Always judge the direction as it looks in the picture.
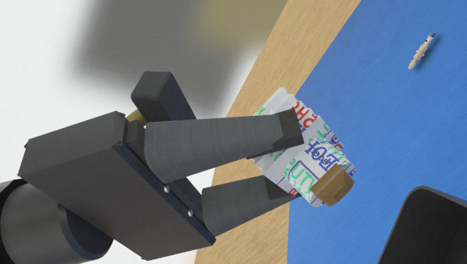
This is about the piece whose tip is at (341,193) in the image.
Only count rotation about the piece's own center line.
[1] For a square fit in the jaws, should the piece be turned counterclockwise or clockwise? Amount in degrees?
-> Clockwise, 15°
